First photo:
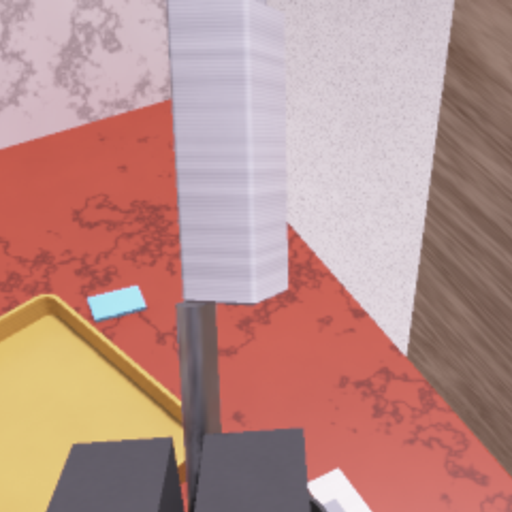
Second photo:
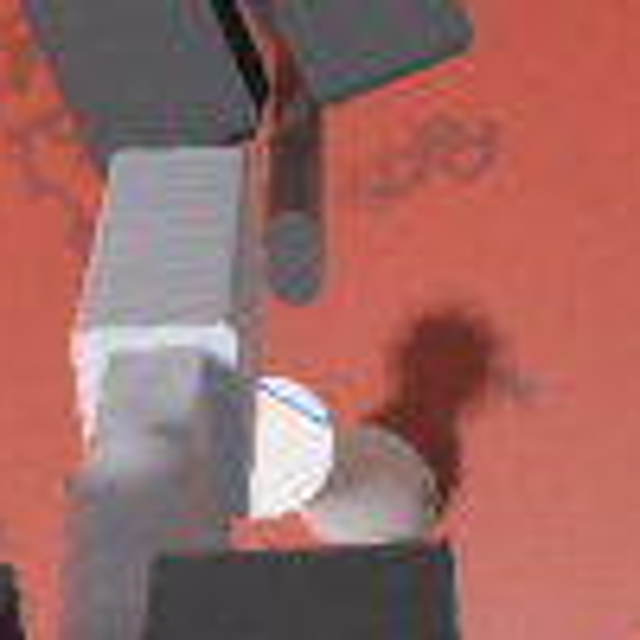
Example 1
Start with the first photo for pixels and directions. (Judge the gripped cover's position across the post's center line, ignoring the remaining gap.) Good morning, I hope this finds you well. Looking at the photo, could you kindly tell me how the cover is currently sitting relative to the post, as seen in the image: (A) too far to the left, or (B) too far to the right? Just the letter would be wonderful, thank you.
B
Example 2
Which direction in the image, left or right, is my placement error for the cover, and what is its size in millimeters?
Right, 4.1 mm
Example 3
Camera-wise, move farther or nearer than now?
Farther
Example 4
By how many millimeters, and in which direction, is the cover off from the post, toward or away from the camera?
4.0 mm toward the camera
